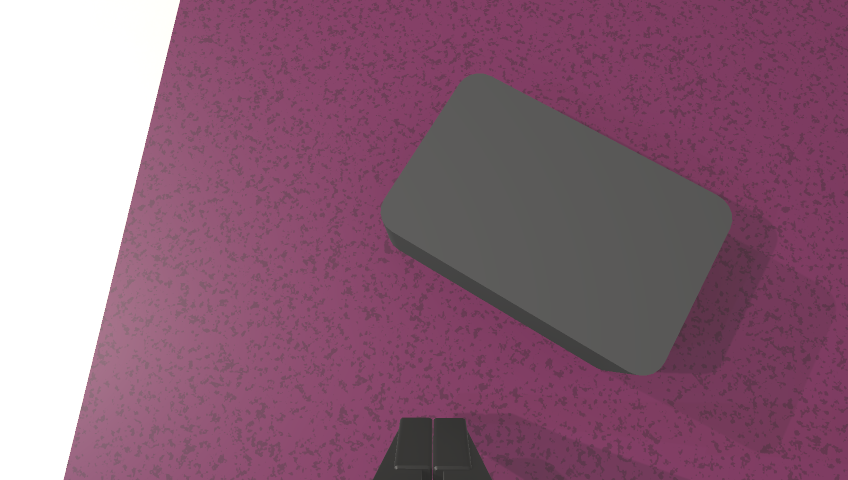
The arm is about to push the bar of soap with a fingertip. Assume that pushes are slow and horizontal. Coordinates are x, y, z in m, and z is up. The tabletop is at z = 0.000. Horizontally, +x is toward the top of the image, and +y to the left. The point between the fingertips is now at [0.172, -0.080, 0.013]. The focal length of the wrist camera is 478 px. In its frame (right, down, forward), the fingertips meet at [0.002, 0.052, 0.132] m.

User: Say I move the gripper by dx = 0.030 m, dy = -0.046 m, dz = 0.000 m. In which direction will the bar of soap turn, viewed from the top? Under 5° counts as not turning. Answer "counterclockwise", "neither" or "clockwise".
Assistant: counterclockwise

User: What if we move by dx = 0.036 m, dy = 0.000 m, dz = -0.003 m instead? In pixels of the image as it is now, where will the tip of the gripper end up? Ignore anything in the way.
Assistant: [432, 298]

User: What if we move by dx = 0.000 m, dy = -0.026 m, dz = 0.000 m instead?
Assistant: [526, 429]

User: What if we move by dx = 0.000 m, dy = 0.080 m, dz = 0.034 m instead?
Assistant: [50, 455]
